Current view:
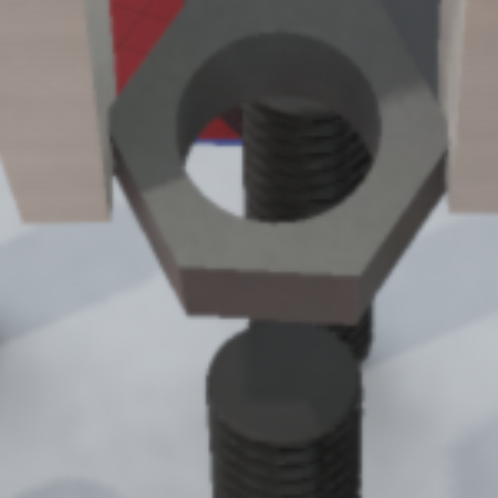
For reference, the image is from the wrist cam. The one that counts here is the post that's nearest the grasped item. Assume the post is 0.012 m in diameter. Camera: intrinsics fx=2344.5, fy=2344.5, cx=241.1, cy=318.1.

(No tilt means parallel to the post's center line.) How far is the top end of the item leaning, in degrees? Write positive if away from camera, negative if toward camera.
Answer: -22°
